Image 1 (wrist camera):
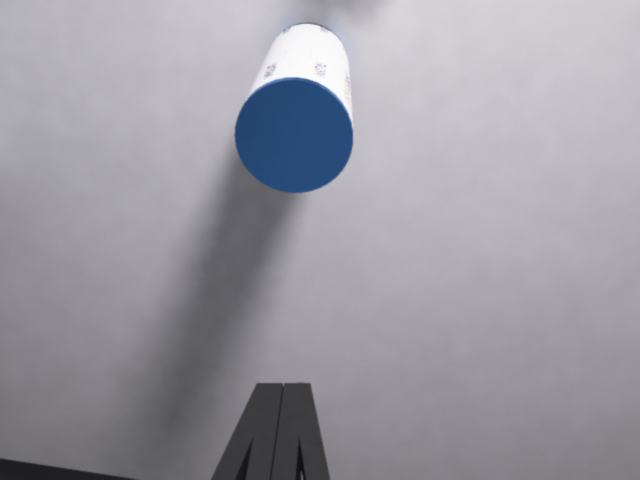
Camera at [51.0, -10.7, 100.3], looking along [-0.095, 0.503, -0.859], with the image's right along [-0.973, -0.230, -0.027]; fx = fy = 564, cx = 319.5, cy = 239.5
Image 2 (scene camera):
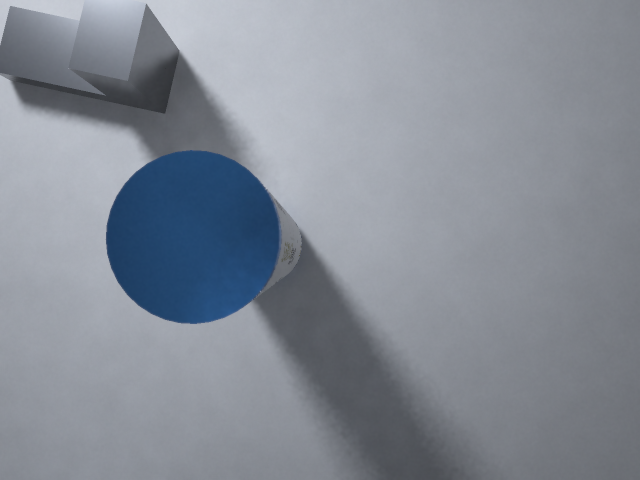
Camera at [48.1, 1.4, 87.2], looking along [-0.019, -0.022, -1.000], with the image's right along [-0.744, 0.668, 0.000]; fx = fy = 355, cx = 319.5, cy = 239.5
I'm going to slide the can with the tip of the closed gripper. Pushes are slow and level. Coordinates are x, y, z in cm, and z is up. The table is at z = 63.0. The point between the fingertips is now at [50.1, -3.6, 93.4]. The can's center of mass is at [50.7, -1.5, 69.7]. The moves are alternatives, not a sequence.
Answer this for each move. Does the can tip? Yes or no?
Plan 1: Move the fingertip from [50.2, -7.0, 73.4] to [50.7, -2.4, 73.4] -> Yes
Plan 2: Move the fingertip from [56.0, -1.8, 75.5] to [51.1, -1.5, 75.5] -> Yes
